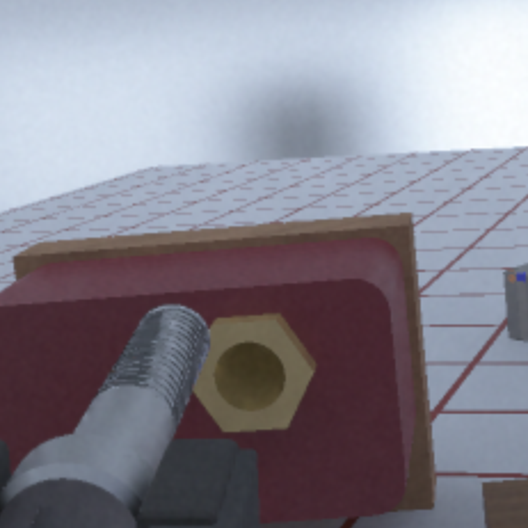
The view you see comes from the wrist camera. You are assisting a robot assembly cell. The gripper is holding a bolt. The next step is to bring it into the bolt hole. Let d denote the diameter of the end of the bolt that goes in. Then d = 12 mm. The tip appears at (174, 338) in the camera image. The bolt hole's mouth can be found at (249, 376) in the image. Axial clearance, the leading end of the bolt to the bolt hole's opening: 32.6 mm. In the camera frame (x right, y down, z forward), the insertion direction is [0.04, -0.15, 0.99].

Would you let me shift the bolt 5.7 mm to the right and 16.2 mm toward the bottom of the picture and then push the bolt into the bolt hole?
No. Tilt the bolt's back end 2° to the left and 7° toward the top of the picture, pivoting on its tip. Then make that move, and push it straight in.
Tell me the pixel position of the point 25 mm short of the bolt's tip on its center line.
(138, 407)
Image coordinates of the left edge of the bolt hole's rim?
(214, 376)
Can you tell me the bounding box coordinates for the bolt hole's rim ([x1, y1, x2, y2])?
[214, 342, 285, 411]
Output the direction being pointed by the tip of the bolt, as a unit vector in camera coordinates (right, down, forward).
[0.00, -0.27, 0.96]
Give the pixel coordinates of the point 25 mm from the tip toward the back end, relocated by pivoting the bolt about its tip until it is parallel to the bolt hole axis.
(130, 387)
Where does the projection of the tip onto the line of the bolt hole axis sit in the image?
(213, 437)
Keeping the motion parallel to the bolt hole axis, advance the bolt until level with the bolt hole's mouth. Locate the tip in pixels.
(216, 290)
